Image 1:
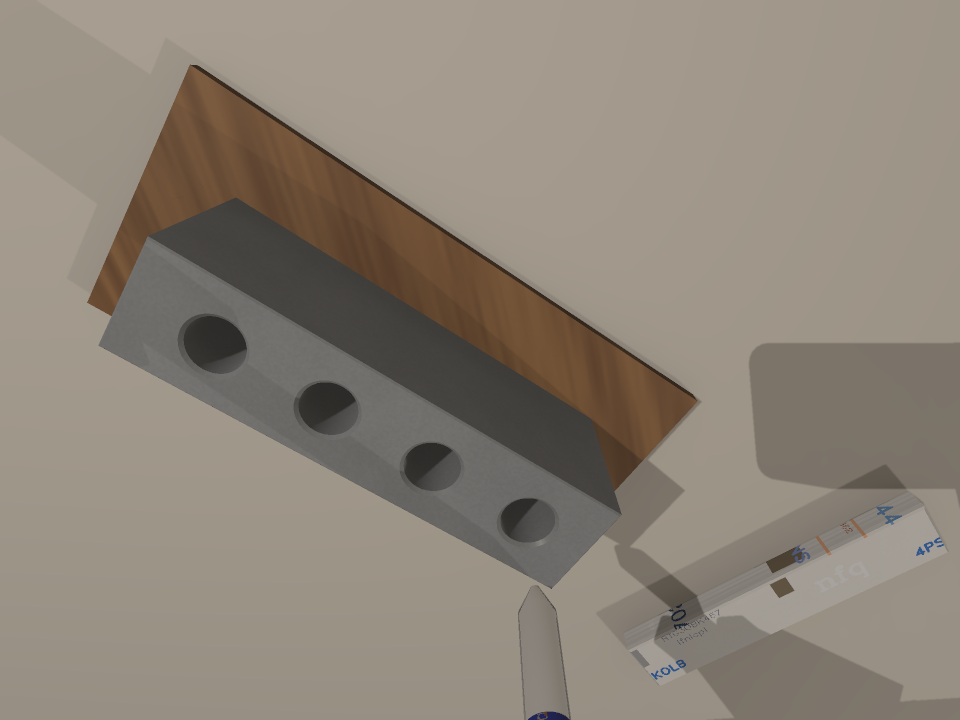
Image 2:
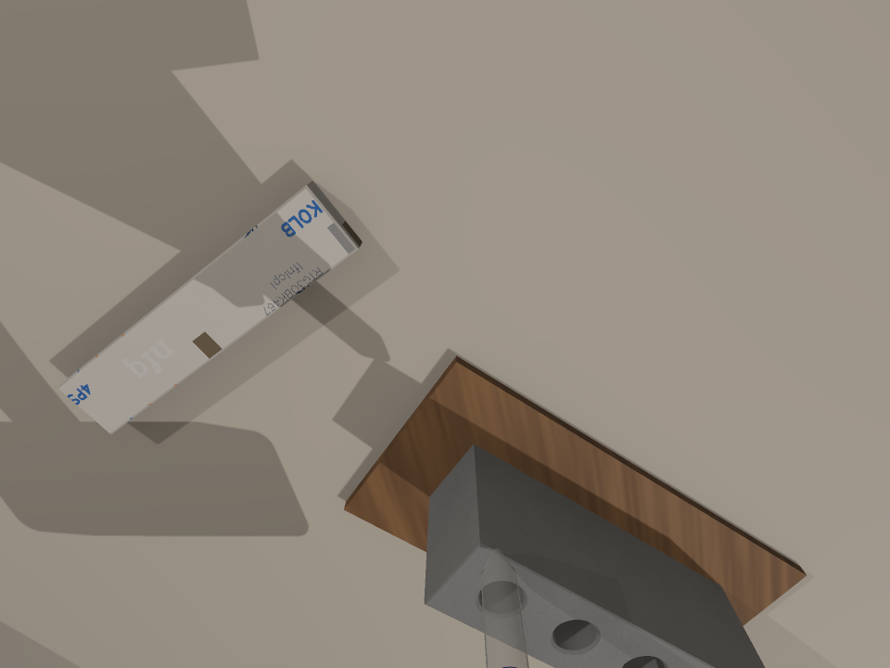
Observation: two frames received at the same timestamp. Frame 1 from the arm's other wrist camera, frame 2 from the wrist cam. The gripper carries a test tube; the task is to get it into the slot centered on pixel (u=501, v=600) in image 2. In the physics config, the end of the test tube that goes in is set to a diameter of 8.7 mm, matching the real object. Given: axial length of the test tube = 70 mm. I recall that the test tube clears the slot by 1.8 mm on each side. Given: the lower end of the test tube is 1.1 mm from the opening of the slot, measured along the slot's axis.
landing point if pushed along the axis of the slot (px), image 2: (496,548)
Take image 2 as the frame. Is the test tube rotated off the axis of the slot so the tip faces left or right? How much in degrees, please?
0.0°
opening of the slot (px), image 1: (527,523)
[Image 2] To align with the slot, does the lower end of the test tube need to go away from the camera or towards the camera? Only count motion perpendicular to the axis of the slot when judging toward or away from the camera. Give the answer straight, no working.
away
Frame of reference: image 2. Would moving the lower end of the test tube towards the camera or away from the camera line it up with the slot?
away
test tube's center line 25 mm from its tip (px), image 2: (504,639)
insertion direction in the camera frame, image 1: [0.01, -0.40, 0.91]
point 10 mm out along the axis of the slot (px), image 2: (504,632)
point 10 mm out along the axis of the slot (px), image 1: (530,554)
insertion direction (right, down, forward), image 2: [0.01, -0.40, 0.91]
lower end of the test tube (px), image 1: (534,588)
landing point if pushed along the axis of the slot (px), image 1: (534,585)
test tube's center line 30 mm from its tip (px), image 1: (546,706)
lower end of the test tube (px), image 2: (496,551)
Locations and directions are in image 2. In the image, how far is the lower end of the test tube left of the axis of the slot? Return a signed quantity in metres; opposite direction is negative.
0.000
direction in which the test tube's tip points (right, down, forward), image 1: [0.01, -0.40, 0.91]
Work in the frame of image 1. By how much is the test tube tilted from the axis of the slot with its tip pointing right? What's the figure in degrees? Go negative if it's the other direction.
0.0
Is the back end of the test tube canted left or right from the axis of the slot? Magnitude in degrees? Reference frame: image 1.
0.0°
